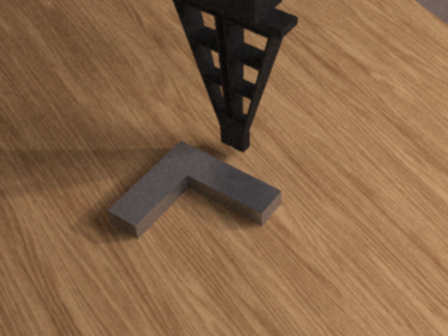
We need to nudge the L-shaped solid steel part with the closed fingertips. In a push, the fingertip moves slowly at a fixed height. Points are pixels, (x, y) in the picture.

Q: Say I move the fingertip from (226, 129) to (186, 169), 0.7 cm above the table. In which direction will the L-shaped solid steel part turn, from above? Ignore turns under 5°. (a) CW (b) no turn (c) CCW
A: c
